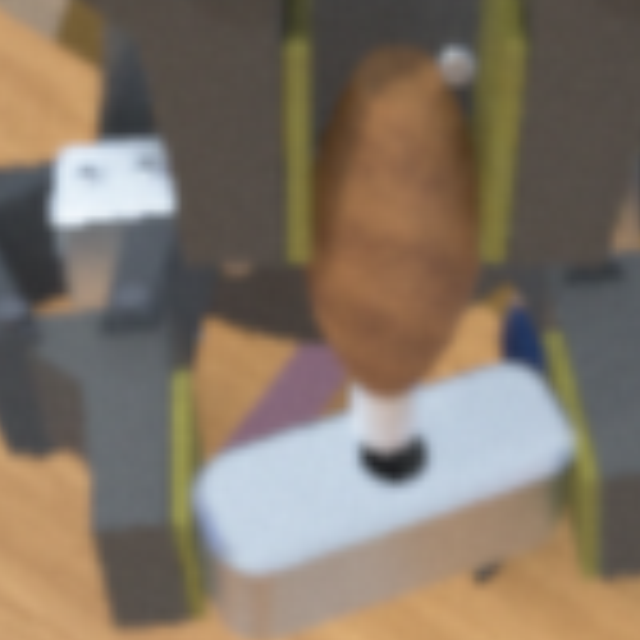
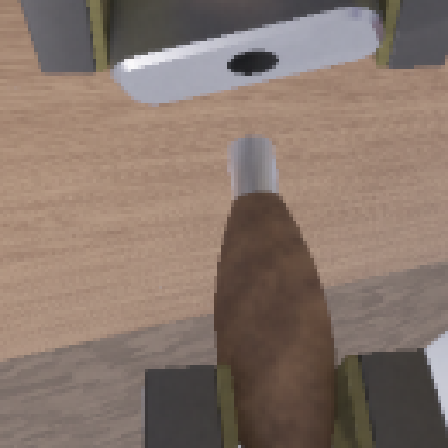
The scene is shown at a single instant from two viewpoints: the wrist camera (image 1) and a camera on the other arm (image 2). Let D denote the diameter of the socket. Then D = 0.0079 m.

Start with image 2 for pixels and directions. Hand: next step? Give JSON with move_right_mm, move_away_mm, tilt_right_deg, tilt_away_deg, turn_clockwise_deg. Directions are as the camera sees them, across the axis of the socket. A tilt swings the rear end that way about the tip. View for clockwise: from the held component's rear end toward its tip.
{"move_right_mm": 2.0, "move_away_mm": -3.9, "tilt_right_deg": 0, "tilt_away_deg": 0, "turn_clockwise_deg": 0}
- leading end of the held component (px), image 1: (384, 422)
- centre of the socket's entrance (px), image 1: (393, 454)
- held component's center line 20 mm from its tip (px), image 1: (389, 299)
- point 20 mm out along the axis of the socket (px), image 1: (399, 341)
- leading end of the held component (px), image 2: (249, 145)
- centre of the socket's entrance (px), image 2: (252, 62)
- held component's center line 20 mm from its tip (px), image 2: (266, 275)
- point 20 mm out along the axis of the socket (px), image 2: (269, 185)
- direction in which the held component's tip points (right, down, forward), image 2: [-0.08, -0.87, 0.49]
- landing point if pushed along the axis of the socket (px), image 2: (241, 76)
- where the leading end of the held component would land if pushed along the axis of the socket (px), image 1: (382, 486)
